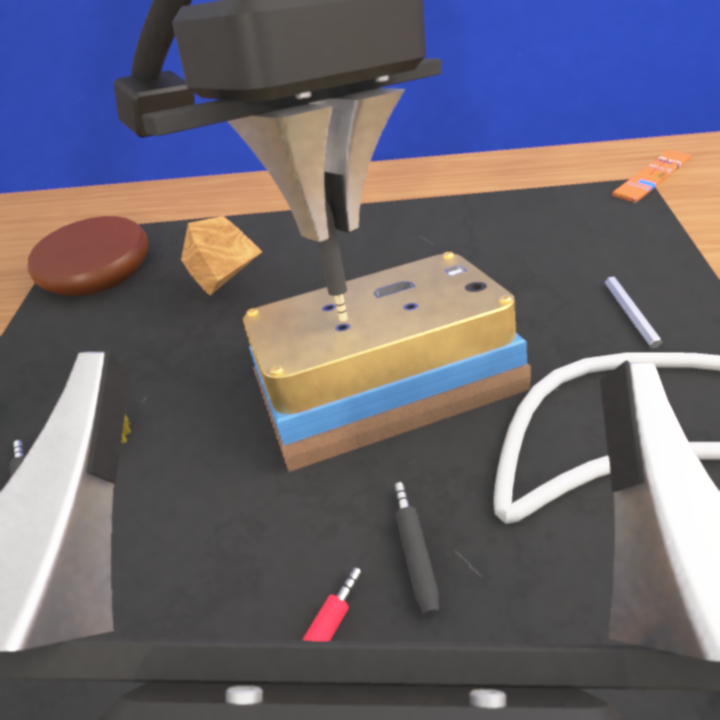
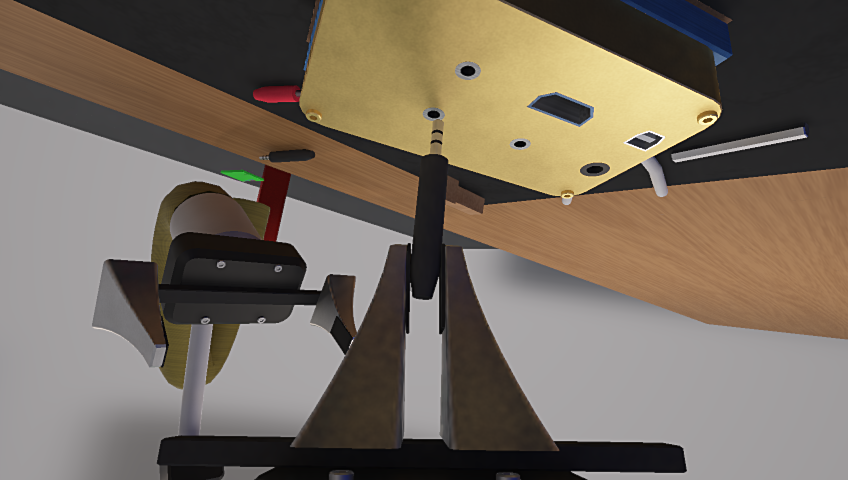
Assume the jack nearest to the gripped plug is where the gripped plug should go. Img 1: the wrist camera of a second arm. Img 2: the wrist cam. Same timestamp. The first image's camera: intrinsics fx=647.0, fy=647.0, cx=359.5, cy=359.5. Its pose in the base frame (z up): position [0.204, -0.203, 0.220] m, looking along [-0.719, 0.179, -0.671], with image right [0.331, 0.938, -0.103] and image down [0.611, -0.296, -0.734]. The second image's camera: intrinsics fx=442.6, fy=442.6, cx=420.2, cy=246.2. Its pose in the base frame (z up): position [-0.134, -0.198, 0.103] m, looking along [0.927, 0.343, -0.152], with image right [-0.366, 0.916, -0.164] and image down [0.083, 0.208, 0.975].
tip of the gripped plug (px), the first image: [343, 320]
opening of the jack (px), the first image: [342, 327]
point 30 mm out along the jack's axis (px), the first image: [329, 264]
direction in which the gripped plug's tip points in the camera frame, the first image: [0.16, 0.84, 0.52]
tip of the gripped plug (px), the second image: [438, 121]
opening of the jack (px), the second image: [433, 114]
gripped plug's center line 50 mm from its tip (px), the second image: [424, 277]
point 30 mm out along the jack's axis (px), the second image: [425, 201]
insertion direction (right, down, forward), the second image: [0.09, -0.94, 0.33]
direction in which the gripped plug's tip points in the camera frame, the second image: [0.09, -0.94, 0.33]
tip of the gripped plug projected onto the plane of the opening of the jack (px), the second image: [439, 113]
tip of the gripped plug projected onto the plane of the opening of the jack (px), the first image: [344, 325]
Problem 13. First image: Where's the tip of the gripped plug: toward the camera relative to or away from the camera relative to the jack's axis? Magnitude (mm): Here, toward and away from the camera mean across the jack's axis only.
away, 1.4 mm
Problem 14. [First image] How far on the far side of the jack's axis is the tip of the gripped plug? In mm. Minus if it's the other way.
1.4
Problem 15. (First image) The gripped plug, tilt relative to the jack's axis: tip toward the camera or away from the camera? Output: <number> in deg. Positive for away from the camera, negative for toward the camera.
0
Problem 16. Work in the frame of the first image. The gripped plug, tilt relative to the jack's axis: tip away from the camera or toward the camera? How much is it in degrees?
0°
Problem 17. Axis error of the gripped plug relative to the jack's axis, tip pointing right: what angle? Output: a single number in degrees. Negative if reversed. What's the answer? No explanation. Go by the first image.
0
